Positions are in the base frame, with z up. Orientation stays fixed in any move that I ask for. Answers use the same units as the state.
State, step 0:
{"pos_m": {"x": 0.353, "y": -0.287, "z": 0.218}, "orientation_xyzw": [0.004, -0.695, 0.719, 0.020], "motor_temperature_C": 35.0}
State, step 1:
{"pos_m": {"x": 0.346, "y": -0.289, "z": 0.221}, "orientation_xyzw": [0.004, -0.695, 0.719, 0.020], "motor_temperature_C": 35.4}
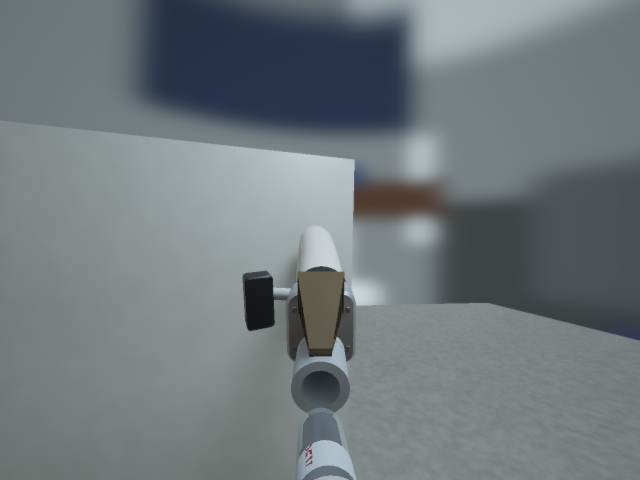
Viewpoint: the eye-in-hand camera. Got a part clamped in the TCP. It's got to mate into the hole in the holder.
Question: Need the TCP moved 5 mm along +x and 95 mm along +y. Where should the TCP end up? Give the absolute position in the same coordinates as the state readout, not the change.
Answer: {"x": 0.351, "y": -0.194, "z": 0.221}
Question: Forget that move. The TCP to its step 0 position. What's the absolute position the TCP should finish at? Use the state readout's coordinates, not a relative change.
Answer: {"x": 0.353, "y": -0.287, "z": 0.218}
